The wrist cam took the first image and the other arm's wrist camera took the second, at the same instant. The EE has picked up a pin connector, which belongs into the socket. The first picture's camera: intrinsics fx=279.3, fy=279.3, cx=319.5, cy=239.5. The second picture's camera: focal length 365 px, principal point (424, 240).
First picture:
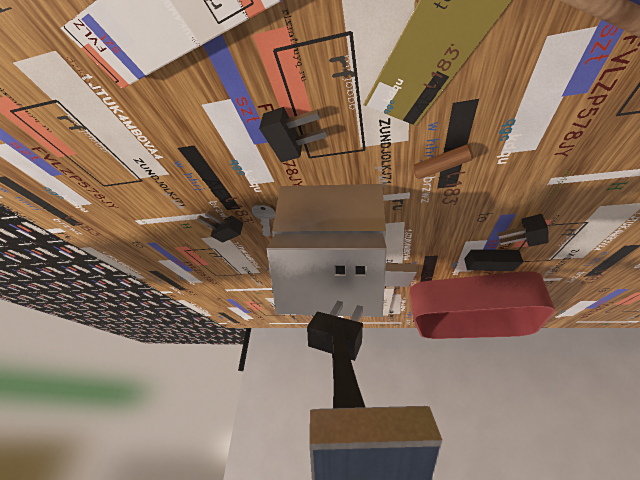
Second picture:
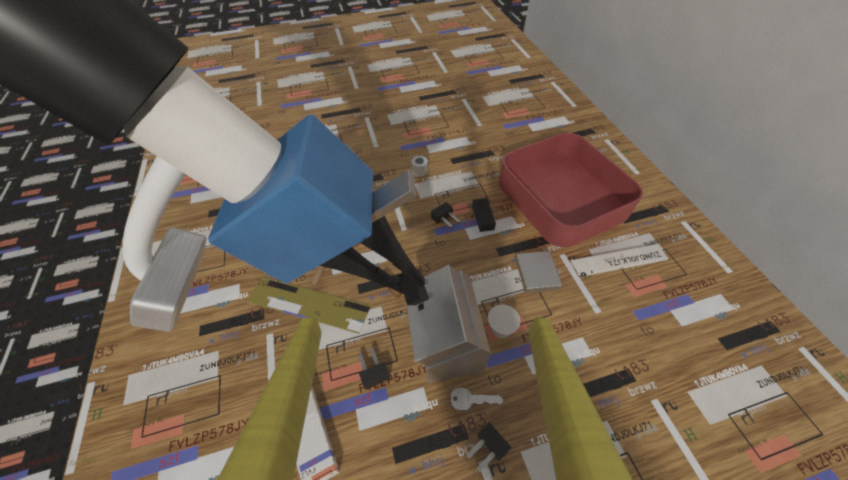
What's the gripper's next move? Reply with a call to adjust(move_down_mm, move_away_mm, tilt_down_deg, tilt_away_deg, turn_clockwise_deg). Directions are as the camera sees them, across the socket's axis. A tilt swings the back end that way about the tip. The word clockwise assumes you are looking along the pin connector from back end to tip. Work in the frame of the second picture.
adjust(12.5, 11.8, -12, 13, -1)
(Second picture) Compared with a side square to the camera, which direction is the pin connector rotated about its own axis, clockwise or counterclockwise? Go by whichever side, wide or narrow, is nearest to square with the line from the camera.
counterclockwise
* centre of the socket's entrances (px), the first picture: (350, 270)
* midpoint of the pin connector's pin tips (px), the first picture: (350, 305)
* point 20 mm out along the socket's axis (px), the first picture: (350, 290)
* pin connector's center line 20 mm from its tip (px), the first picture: (338, 328)
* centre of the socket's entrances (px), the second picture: (419, 300)
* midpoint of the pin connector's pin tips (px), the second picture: (428, 288)
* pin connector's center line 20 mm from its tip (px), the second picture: (416, 287)
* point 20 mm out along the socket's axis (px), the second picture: (405, 293)
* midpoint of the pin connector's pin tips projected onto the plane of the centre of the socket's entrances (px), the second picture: (435, 292)
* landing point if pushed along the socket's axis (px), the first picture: (350, 294)
